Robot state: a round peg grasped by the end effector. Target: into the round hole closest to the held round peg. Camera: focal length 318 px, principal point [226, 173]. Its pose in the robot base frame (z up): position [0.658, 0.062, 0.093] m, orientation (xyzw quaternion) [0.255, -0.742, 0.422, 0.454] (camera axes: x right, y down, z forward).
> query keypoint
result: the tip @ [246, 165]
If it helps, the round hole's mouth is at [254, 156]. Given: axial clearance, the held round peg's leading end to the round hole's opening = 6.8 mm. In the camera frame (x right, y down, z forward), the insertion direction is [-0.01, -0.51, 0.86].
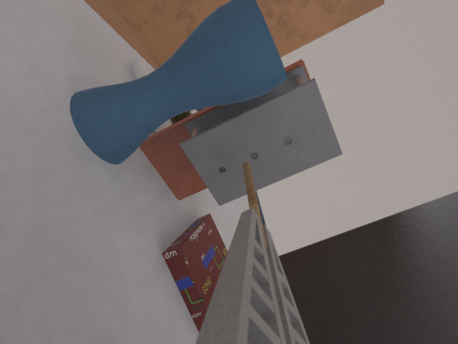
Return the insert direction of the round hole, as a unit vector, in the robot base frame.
[0.00, -1.00, 0.00]
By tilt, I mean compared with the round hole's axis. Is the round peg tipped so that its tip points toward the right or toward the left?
Its tip points toward the left.
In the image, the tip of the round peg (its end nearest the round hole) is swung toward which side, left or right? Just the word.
left
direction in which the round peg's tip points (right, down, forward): [-0.02, -0.45, 0.89]
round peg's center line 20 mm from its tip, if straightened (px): [248, 185]
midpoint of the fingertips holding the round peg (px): [256, 222]
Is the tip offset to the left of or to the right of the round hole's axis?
left
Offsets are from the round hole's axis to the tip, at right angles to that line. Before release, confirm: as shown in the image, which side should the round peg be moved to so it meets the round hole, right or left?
Right
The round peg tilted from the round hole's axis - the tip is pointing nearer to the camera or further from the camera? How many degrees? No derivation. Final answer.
4° further
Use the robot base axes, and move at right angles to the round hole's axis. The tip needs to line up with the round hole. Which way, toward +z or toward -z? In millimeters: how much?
5.3 mm +z
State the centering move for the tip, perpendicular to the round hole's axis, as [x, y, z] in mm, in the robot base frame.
[-0.3, 0.0, 5.3]
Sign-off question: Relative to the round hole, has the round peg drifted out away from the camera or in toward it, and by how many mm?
Out away from the camera, 1.3 mm
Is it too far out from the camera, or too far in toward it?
Too far out from the camera, 1.3 mm.
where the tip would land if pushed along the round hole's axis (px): [245, 159]
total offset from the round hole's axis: 5.3 mm
